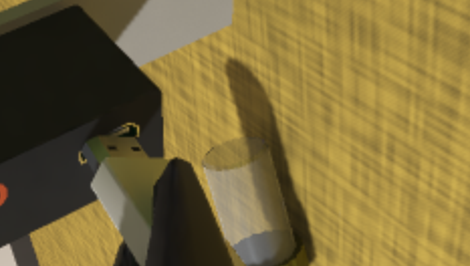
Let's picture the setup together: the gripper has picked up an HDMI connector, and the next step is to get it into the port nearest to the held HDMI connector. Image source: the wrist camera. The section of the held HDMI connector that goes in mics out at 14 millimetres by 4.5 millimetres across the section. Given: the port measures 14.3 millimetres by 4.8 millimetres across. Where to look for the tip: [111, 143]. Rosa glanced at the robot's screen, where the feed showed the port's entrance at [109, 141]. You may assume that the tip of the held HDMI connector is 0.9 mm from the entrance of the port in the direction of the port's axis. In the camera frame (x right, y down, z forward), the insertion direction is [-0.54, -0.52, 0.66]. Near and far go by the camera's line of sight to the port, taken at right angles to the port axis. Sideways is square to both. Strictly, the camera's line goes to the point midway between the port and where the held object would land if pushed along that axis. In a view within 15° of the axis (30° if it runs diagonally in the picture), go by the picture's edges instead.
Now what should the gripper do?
Tilt the HDMI connector's rear end 5 degrees to the right and 3 degrees away from the viewer, pivoting on its tip. Twist it 30 degrees anticlockwise, as seen from its rear end. Then slide it straight in.
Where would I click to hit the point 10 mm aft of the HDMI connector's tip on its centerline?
[131, 174]
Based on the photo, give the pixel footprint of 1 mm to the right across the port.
4.6
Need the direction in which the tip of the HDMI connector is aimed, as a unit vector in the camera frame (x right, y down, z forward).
[-0.45, -0.55, 0.71]
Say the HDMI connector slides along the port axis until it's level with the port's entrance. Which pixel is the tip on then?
[109, 141]
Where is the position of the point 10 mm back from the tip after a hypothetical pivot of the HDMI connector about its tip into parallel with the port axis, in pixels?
[136, 172]
